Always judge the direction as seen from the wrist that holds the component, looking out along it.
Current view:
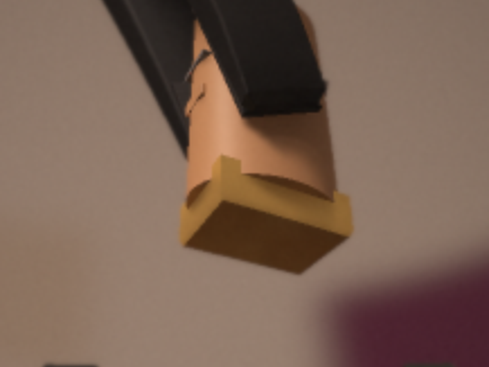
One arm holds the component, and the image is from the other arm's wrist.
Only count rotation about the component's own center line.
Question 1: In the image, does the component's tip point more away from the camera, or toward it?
Toward
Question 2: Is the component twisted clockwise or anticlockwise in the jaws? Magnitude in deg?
Anticlockwise, 11.9°
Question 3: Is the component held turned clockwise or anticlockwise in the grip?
Anticlockwise
